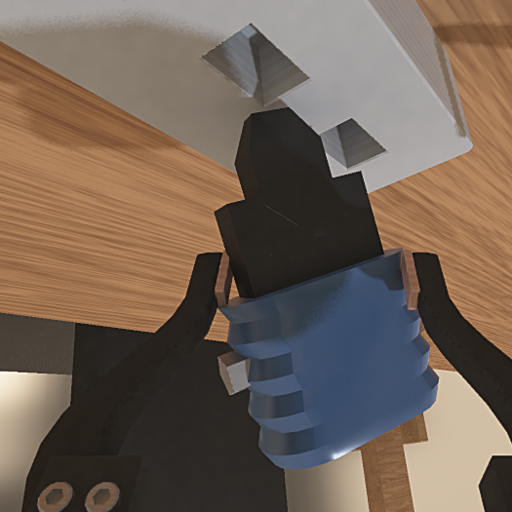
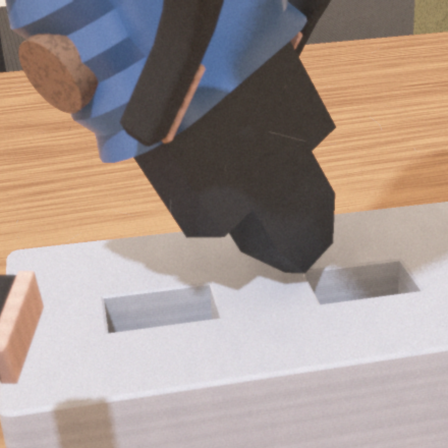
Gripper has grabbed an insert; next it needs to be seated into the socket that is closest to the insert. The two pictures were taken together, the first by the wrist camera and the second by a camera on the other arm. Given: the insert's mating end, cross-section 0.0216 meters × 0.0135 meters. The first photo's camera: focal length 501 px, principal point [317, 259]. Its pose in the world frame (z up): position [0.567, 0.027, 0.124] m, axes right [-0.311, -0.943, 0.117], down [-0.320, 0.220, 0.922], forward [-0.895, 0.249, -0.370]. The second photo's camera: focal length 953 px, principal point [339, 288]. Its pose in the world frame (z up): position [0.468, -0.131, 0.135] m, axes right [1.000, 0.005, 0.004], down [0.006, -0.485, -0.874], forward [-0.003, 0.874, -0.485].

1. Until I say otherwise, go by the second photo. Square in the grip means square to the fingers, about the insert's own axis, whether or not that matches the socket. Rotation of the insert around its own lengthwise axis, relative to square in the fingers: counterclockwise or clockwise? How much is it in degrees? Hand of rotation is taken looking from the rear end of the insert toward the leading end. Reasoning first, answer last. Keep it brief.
Across its leading end, its midline runs from [295, 273] to [323, 243]
Square in the fingers, that would run from [303, 271] to [314, 244]
So it's rolled about 26° clockwise
Answer: 26 deg clockwise

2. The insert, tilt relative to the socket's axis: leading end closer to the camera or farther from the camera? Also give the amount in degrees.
2 deg farther

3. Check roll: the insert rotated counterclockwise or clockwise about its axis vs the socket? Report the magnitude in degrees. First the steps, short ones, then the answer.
Across its leading end, its midline runs from [295, 273] to [323, 243]
Matched to the socket, that would run from [288, 270] to [329, 245]
So it's rolled about 35° counterclockwise
Answer: 35 deg counterclockwise

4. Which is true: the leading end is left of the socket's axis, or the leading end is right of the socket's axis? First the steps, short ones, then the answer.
Leading end at [309, 257], socket at [361, 280]
Gap along the axis ≈ 4.1 mm
Pushed straight in, it lands at [309, 273]
Its miss has a component of 52.3 px left
Scale that way ≈ 4.28 px/mm
Offset = 52.3 / 4.28 = 12.2 mm
Answer: left

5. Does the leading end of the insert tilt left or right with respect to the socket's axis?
right

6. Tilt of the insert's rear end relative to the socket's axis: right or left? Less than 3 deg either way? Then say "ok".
left

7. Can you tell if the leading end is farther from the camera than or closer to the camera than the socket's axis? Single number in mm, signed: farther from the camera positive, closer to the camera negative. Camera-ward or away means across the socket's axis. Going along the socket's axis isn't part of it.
3.5

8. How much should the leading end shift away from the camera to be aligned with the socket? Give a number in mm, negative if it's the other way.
-3.5
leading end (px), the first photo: [266, 114]
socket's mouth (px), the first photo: [258, 69]
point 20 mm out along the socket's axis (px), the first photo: [264, 134]
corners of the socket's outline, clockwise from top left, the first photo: [201, 58], [250, 24], [309, 80], [264, 106]
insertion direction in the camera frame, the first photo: [-0.12, -0.92, 0.37]
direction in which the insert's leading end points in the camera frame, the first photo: [-0.28, -0.96, -0.07]
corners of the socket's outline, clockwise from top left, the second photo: [303, 271], [399, 259], [421, 289], [320, 303]
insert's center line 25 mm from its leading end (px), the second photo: [256, 169]
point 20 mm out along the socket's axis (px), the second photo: [363, 201]
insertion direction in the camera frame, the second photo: [0.00, 0.87, 0.49]
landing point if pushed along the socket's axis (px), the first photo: [265, 102]
